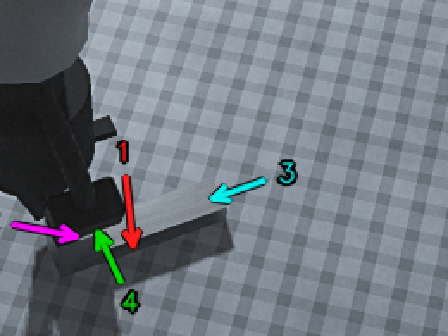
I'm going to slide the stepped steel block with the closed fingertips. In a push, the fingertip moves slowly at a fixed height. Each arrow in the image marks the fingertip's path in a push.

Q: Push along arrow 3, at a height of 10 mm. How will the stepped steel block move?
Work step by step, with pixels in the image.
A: The push goes from (263, 180) to (213, 198).
In the image, it goes mostly left.
The center of mass is at (119, 228).
The push's line passes through the center of mass.
Pushing left, through the center of mass, slides it with almost no turn.
Answer: It slides along with almost no turn.
